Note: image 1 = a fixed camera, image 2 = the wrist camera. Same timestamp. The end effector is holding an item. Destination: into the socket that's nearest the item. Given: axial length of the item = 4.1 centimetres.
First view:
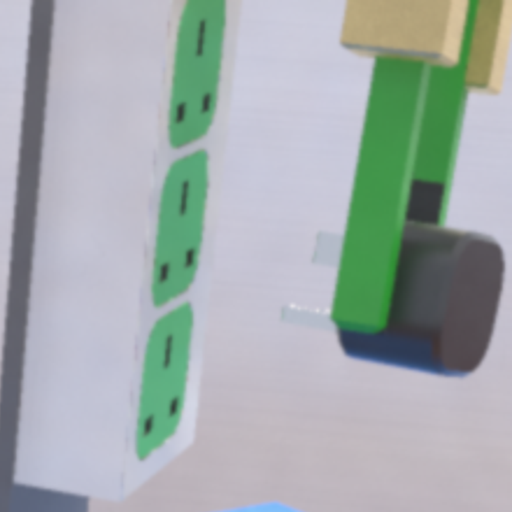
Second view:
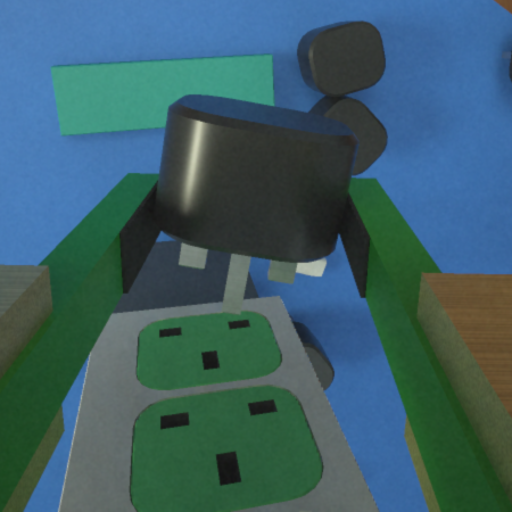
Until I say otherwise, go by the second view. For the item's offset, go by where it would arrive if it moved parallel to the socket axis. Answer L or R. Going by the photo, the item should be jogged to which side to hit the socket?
L
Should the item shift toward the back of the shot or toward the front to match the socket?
Toward the front
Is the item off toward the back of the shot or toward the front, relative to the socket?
Toward the back
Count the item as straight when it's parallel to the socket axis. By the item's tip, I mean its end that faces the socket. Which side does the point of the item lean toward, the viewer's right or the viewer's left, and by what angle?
The viewer's left, 10°
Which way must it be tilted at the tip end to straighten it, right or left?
right
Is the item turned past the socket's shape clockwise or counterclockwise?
clockwise
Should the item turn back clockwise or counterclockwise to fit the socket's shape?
counterclockwise
